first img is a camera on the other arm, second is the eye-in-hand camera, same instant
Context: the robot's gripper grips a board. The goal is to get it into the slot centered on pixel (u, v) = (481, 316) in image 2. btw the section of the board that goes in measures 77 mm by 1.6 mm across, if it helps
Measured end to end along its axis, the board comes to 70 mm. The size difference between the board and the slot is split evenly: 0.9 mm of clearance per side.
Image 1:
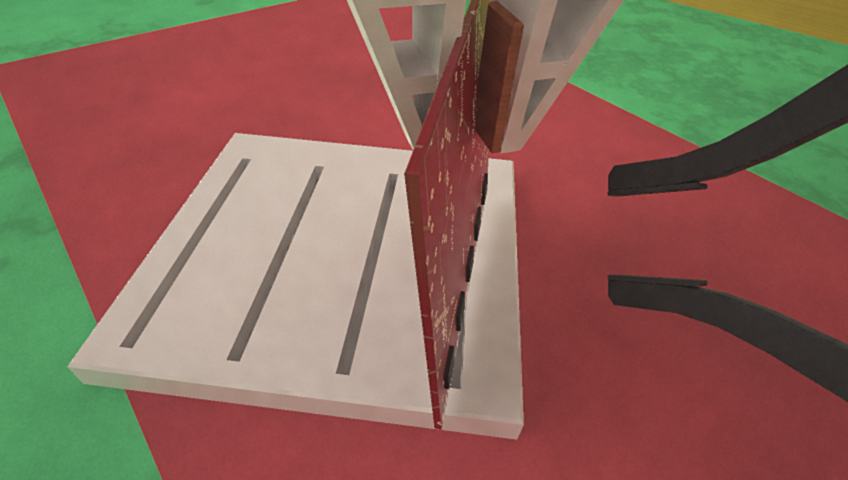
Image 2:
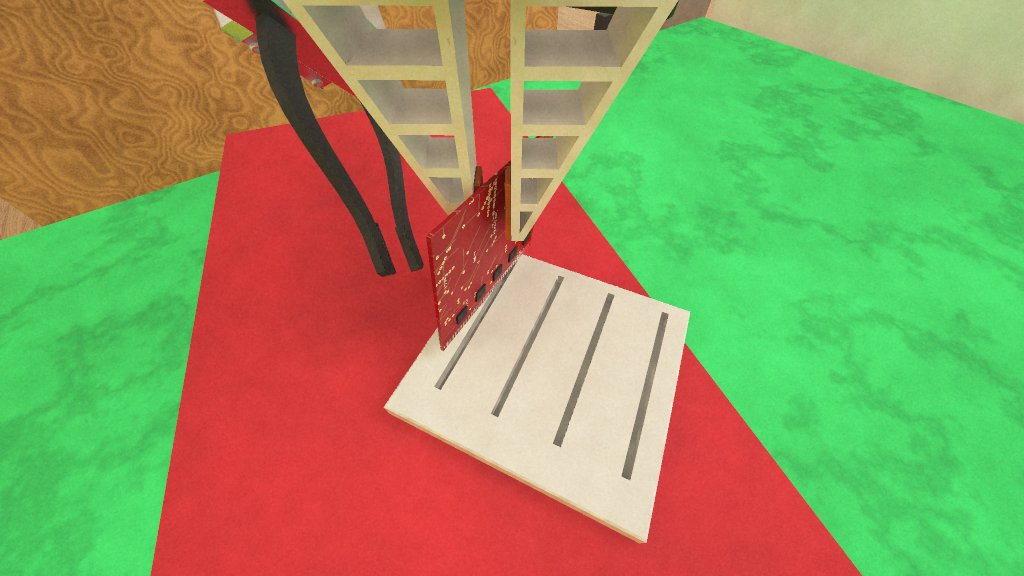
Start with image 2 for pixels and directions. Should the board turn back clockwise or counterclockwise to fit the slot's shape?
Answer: counterclockwise
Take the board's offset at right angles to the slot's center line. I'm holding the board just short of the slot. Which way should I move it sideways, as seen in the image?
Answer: Left.
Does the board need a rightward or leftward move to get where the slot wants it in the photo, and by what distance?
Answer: Leftward, 5.9 mm
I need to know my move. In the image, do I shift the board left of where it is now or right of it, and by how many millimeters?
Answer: Left of it, 5.9 mm
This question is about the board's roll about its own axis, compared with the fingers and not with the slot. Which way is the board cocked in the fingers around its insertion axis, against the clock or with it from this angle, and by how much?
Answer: With the clock, 30.2°
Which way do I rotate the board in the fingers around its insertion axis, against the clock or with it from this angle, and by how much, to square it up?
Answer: Against the clock, 30.2°
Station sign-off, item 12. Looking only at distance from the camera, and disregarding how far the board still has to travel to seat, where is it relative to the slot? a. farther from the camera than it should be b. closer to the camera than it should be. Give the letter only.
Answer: a
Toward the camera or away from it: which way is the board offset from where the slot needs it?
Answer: Away
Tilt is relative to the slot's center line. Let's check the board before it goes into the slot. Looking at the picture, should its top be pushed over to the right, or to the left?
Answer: Left
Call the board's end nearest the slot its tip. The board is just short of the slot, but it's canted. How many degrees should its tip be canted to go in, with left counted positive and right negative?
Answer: -6.0°
